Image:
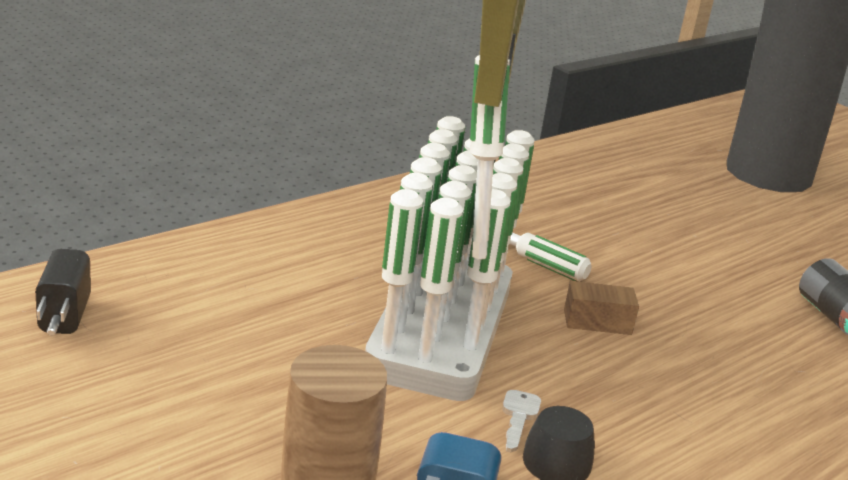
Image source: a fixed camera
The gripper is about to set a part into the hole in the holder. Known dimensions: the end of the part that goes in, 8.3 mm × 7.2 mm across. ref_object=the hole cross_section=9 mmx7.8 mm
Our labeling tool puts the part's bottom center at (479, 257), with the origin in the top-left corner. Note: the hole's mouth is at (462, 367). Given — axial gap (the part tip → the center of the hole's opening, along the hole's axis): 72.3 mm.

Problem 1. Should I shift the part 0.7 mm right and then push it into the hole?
Not yet. Swing the part's back end 5 deg right and 7 deg to the near side, pivoting on its bottom. Then make that move, and guide it straight in.
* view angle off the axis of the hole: 55 deg
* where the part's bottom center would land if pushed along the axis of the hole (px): (461, 367)
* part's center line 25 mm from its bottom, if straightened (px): (486, 215)
